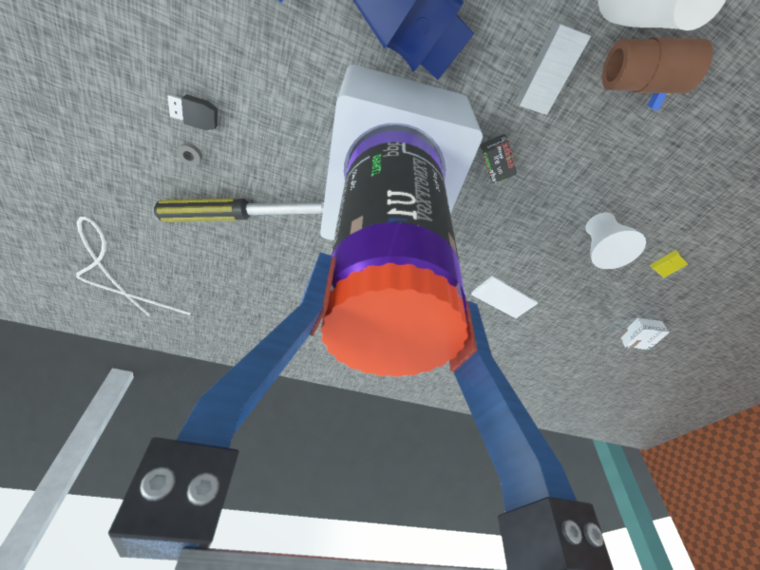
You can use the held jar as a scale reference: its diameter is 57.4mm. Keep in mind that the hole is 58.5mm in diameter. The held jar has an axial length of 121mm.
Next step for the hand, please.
It's lined up and straight, so slide it straight in.
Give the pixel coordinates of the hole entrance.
(394, 174)
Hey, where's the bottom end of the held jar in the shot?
(394, 176)
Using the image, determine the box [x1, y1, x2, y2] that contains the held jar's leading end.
[350, 133, 438, 213]
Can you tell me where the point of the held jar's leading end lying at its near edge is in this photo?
(394, 133)
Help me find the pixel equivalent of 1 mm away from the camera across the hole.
1.5
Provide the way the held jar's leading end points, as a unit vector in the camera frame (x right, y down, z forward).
[0.00, -0.71, 0.70]
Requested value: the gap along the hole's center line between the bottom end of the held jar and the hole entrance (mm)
2.6 mm
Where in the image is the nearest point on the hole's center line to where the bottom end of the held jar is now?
(394, 176)
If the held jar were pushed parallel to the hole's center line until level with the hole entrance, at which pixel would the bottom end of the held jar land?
(394, 174)
